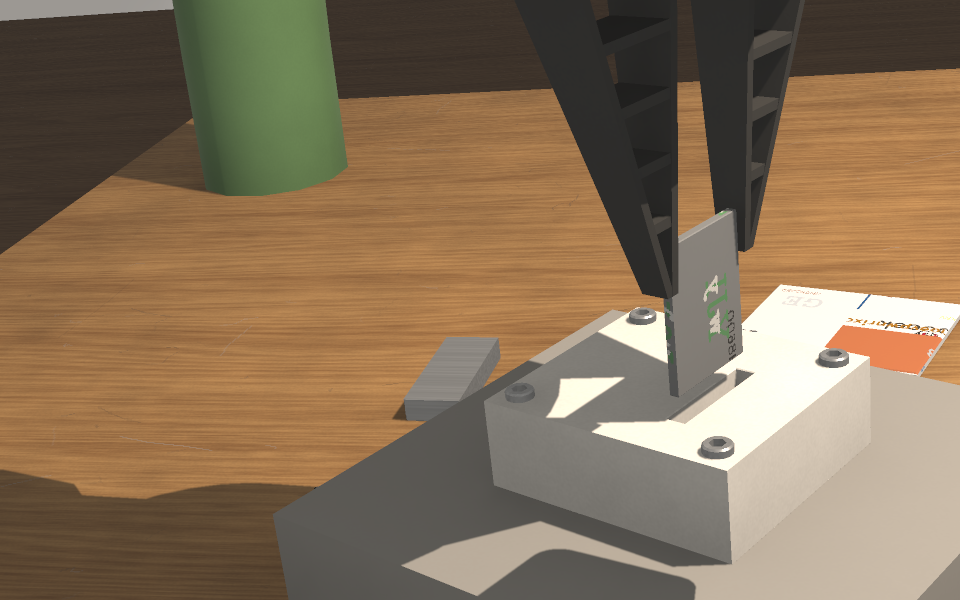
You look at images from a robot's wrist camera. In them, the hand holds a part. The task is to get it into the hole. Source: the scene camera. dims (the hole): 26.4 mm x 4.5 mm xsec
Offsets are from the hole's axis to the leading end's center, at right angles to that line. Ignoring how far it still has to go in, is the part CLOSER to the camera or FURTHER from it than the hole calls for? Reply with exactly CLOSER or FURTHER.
CLOSER
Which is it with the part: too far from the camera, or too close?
Too close to the camera, 0.7 mm.
